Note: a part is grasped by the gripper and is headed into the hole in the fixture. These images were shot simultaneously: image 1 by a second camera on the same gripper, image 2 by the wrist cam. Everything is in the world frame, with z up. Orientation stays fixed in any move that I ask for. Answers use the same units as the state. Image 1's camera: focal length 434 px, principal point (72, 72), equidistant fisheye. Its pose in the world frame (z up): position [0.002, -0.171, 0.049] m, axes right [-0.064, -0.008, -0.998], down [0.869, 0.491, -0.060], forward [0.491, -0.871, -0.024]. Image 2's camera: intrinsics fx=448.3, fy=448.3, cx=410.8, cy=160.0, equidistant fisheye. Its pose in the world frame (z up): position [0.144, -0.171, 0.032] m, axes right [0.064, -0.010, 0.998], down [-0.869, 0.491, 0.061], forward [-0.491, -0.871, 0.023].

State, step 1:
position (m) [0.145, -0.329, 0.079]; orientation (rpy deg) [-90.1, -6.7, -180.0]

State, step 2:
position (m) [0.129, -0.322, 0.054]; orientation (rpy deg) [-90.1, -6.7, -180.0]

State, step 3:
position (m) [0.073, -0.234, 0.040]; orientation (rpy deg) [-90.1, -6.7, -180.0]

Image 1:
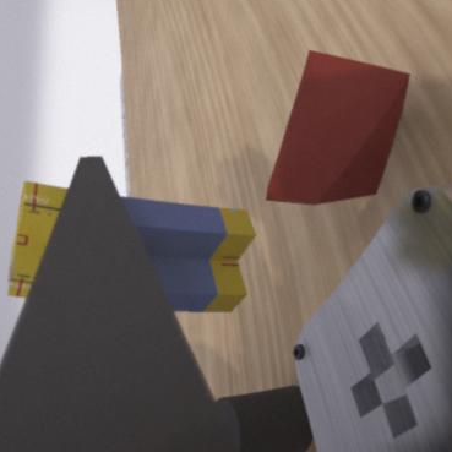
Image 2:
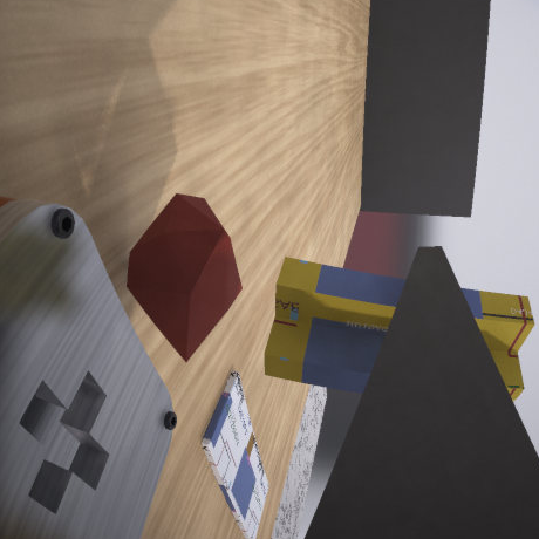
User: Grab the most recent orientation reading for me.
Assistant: [-90.1, -6.7, -180.0]
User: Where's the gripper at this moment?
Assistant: [0.073, -0.234, 0.040]
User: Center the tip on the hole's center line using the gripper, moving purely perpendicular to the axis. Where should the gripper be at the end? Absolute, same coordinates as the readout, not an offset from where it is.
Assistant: [0.074, -0.197, 0.040]
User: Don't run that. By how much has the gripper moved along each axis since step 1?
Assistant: [-0.072, 0.095, -0.039]
